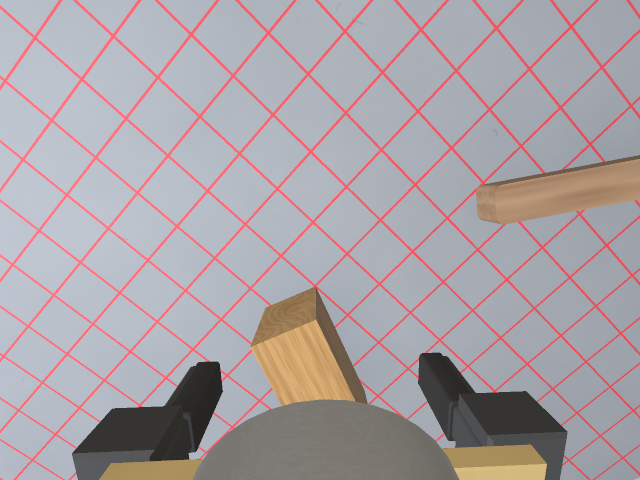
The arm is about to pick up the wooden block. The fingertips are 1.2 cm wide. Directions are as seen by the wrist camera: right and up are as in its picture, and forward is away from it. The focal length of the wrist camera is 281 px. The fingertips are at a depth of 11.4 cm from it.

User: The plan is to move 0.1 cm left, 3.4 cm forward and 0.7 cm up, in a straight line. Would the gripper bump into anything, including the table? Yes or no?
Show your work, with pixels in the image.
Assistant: Path of the gripper's tip: (320, 372) to (319, 329)
Height above the table: 4.3 cm to 0.8 cm
Nothing is in the way.
Answer: No

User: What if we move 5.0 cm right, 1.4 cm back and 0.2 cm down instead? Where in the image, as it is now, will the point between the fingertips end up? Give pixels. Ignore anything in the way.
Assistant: (459, 397)
